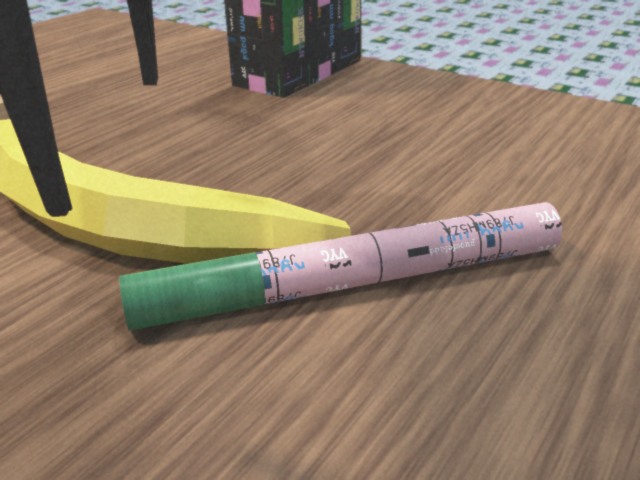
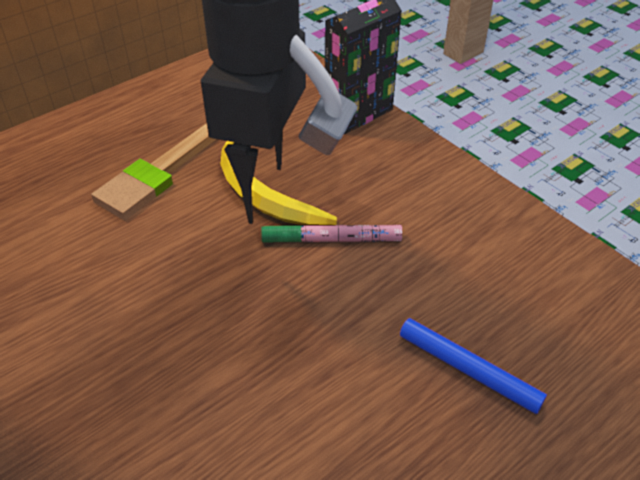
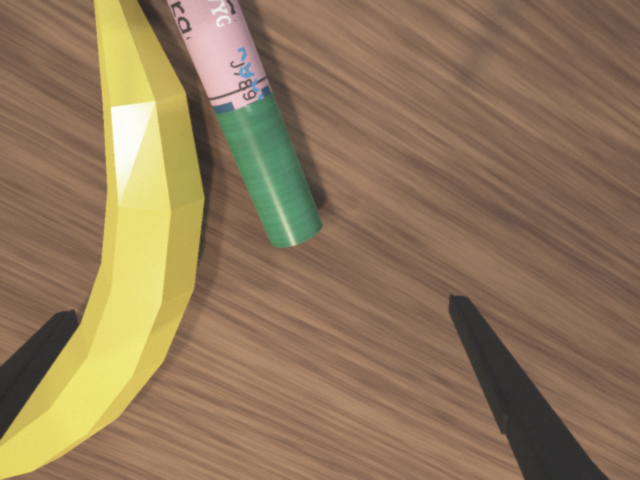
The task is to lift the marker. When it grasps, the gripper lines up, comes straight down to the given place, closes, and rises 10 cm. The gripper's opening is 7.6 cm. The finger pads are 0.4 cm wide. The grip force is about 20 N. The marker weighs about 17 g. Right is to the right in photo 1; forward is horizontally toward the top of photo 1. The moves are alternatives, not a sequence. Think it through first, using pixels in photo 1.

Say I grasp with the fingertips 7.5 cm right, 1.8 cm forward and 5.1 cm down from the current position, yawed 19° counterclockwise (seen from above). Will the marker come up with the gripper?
Open fingertips: (352, 202) and (449, 329)
Their height above the table: 0.7 cm
Way in: clear.
The fingers overlap it by 0.9 cm from their tips.
Width at the pads: 1.5 cm
Once gripped, the pads press on it head-on.
Weight: about 17 g
Center of mass: (351, 261), 1.4 cm horizontally from the middle of where it's gripped
The pads can hold that.
Answer: Yes.

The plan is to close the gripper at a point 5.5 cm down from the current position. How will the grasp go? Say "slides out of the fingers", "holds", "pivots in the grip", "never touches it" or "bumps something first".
Open fingertips: (113, 398) and (174, 237)
Their height above the table: 0.3 cm
Way in: a finger hits the banana at (161, 186).
Answer: bumps something first
